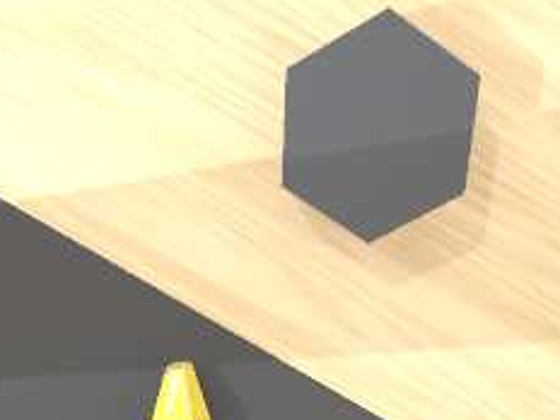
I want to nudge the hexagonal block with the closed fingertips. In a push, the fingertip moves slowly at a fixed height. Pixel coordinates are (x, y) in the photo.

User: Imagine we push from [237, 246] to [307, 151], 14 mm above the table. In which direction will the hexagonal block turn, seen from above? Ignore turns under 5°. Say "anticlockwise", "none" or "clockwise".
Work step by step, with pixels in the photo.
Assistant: In the photo, it goes mostly up.
The center of mass is at [373, 132].
The push's line passes left of the center of mass.
Pushing up, left of the center of mass, turns it clockwise.
Answer: clockwise
